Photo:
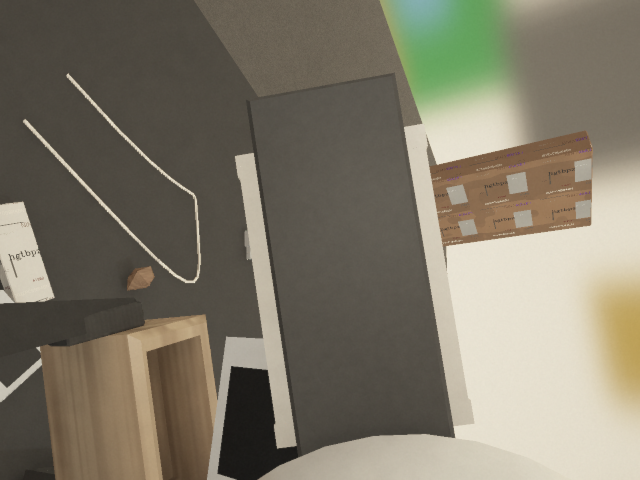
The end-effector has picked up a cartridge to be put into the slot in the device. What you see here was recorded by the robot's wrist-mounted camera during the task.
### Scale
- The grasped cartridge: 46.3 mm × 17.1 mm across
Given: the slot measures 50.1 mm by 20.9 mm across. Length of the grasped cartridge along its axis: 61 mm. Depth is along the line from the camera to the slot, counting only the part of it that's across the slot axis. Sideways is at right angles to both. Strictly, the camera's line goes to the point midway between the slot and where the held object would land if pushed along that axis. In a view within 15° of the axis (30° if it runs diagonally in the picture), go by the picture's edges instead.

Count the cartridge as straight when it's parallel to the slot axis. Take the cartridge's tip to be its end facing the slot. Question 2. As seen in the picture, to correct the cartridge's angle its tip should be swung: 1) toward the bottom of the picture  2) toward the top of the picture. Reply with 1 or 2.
1

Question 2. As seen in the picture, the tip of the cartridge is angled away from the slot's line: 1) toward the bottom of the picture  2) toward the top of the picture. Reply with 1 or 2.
2

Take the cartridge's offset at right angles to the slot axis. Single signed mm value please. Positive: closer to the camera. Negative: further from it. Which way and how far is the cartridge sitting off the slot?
-7.9

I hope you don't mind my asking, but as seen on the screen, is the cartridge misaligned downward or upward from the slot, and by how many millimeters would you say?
Upward, 3.9 mm

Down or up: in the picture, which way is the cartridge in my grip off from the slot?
up

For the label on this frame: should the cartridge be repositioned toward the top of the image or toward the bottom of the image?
Bottom

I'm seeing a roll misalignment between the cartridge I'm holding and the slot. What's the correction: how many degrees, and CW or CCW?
18.0° CCW

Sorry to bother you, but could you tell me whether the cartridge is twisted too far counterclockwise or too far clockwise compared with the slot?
Clockwise

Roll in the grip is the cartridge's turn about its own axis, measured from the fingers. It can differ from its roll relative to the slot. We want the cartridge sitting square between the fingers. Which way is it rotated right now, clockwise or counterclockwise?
Right now it's rotated clockwise, by 18.1°.

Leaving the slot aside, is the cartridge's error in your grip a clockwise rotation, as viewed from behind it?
Yes

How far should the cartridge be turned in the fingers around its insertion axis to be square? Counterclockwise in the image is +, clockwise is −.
18.1°
